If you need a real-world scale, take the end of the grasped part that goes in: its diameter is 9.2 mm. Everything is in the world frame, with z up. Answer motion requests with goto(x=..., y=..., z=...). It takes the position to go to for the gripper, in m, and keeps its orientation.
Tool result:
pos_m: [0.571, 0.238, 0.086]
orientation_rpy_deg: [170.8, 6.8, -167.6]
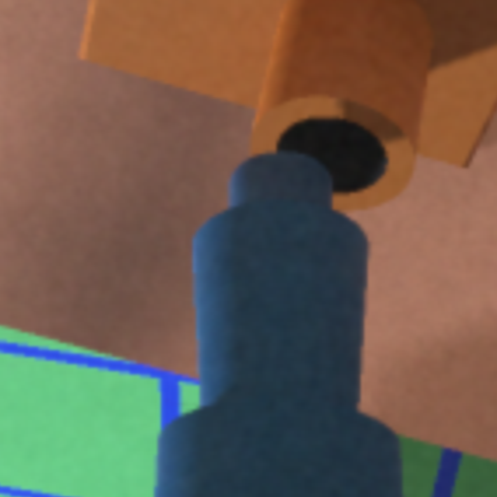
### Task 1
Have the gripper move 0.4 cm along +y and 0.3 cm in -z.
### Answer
goto(x=0.571, y=0.242, z=0.083)

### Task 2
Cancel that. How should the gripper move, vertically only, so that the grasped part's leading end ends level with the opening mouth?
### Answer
goto(x=0.571, y=0.238, z=0.081)

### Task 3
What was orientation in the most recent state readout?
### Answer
[170.8, 6.8, -167.6]
